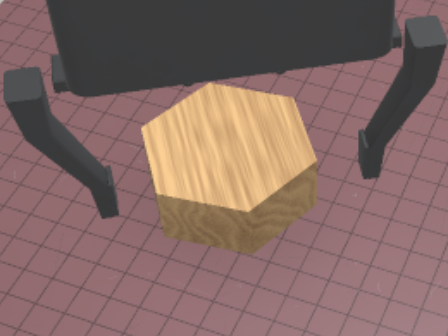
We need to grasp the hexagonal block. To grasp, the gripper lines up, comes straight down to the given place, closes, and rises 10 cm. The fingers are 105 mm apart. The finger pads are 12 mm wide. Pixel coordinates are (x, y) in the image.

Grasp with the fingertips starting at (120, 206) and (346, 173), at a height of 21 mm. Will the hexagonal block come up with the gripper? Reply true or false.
true
